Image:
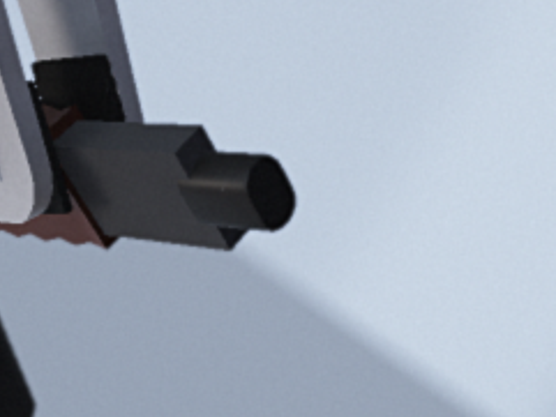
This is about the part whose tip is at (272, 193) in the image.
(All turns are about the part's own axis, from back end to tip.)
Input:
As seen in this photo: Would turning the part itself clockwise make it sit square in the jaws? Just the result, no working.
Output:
yes
